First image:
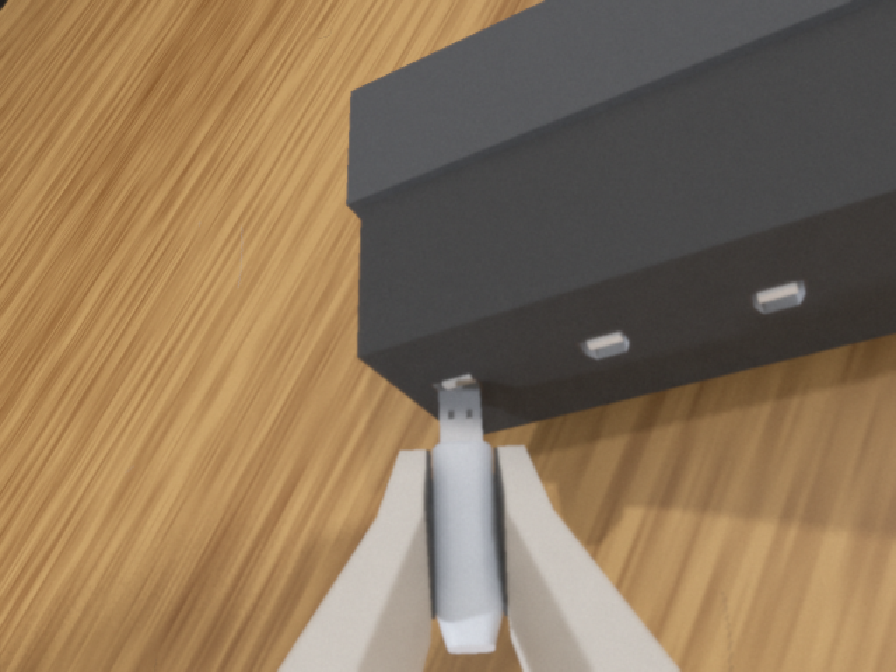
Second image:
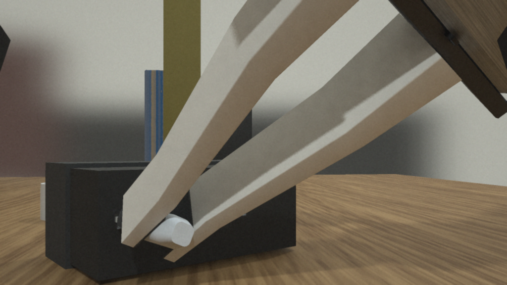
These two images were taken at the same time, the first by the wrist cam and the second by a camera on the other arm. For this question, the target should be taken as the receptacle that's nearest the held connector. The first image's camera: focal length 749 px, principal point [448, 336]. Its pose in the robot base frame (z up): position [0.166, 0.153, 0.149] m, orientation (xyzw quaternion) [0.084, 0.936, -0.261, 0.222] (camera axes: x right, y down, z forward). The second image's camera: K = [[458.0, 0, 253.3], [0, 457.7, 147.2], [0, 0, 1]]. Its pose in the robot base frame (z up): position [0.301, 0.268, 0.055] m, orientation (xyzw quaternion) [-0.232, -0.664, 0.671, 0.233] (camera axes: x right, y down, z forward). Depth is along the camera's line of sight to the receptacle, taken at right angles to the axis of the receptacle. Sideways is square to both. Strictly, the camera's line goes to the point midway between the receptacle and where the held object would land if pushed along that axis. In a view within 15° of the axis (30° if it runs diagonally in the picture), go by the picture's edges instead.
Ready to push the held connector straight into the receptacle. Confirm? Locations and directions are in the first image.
No. Twist the held connector 25 degrees counterclockwise, as seen from its back end. Then slide it straight in.
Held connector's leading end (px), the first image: [459, 397]
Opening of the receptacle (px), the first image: [458, 387]
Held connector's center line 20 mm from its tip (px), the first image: [463, 491]
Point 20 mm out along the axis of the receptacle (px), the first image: [464, 480]
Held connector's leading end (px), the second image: [126, 220]
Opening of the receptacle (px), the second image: [124, 219]
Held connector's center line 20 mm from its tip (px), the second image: [147, 225]
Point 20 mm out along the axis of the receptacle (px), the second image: [144, 225]
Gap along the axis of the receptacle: 2.2 mm
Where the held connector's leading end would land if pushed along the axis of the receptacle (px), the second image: [124, 219]
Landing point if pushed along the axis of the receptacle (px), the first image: [458, 387]
